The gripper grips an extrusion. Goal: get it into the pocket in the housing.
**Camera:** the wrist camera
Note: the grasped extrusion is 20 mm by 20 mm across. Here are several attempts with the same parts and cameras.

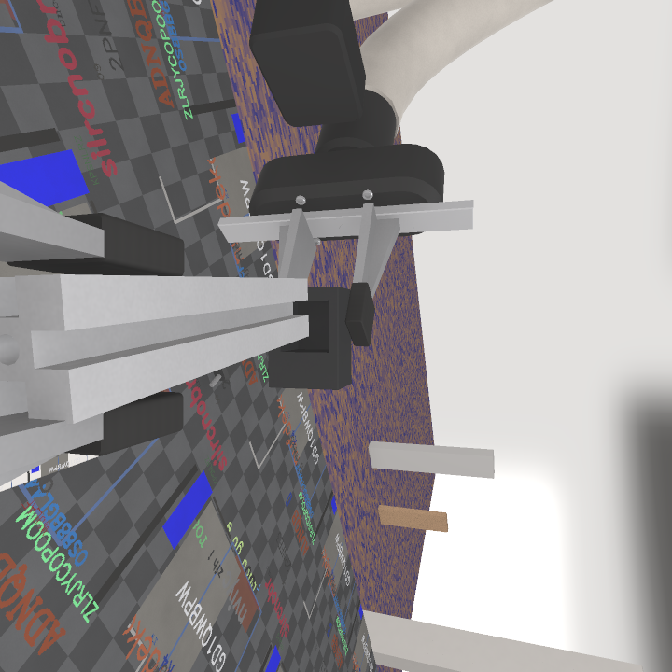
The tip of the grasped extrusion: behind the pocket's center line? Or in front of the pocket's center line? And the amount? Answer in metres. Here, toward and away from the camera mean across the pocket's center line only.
Behind, 0.0008 m

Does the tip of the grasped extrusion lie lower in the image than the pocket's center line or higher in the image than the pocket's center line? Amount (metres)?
Higher, 0.0067 m

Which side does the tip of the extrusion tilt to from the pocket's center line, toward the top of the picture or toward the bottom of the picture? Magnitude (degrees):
Up, 5°
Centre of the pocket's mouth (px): (304, 326)
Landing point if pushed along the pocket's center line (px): (302, 309)

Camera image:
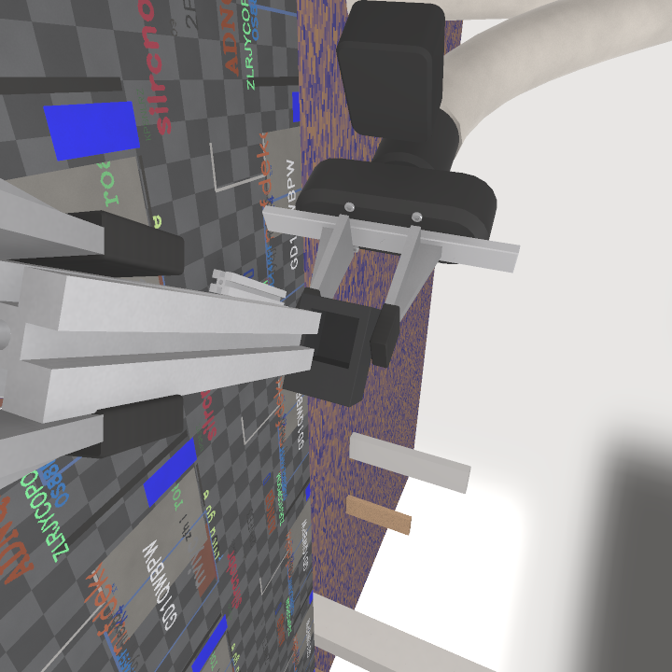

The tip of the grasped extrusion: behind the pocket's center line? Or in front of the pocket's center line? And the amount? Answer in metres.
Behind, 0.0067 m

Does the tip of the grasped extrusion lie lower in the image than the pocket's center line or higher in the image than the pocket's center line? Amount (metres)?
Higher, 0.0010 m

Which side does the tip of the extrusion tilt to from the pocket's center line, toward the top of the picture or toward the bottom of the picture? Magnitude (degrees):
0°
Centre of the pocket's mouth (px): (329, 338)
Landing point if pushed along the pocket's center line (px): (314, 335)

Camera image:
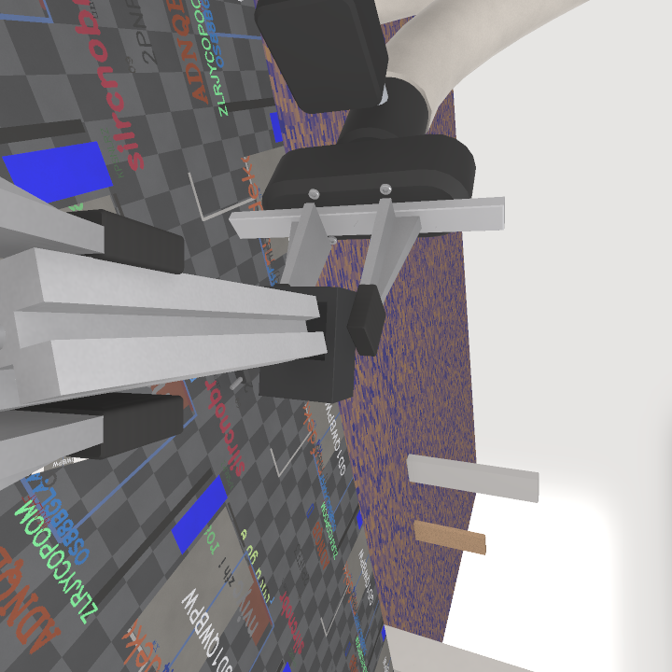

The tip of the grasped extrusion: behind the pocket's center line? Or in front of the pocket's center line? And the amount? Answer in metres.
0.0000 m

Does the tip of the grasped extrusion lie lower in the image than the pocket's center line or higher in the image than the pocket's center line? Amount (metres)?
Lower, 0.0002 m

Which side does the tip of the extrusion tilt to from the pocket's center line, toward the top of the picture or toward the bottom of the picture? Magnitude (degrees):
Up, 1°
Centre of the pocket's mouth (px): (299, 330)
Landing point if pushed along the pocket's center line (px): (299, 330)

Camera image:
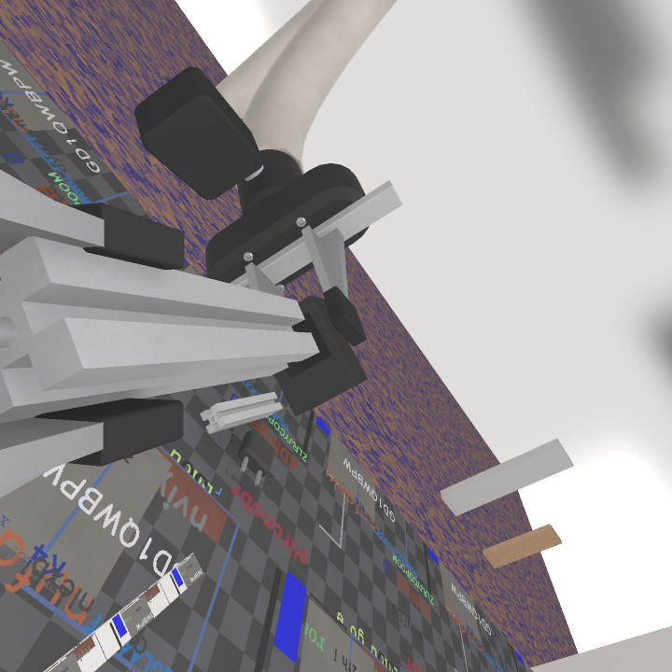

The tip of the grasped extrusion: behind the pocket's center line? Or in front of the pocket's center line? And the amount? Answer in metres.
In front, 0.0044 m

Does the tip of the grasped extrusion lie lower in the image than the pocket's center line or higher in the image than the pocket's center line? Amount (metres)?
Higher, 0.0027 m

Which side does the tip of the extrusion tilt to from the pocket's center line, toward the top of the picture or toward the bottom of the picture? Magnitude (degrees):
0°
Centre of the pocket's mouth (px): (299, 345)
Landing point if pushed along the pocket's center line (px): (309, 338)
